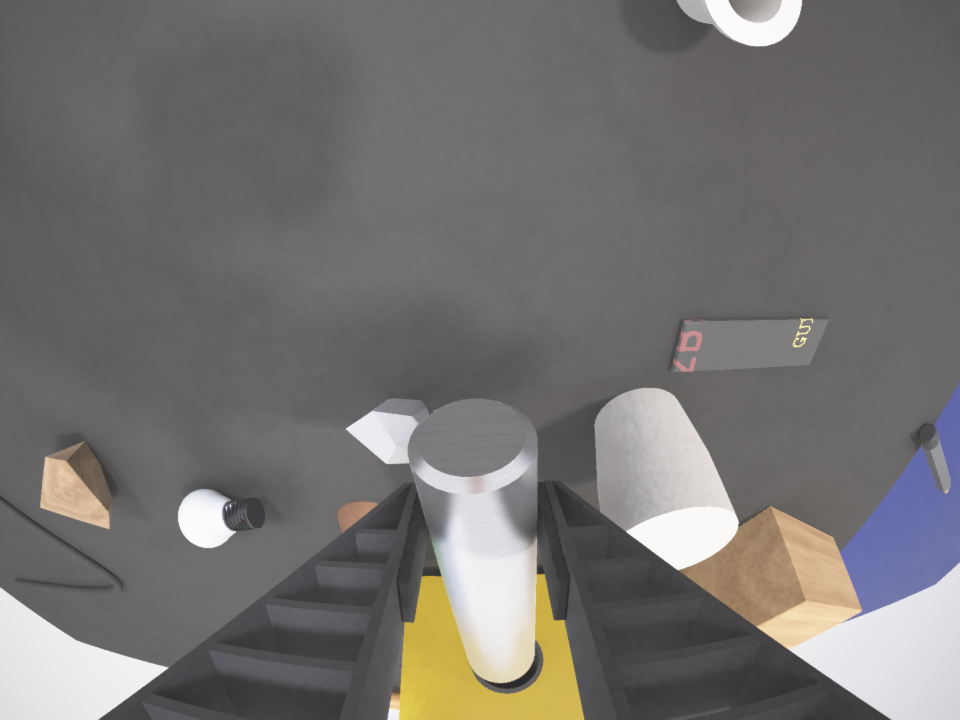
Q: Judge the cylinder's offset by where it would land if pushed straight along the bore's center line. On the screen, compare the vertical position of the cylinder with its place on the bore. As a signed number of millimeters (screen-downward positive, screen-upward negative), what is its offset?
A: +5 mm

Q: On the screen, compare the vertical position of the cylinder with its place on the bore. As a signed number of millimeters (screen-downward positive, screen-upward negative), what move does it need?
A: -5 mm

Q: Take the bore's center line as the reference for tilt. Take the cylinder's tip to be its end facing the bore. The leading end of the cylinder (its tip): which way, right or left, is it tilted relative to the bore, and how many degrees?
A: Right, 4°

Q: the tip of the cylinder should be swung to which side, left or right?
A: left

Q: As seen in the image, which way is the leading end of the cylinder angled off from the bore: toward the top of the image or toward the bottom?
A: bottom

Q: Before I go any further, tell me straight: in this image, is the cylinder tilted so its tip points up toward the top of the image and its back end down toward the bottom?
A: No

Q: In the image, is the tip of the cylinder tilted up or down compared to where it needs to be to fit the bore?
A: down

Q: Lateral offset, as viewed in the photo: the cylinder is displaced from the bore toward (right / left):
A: Left
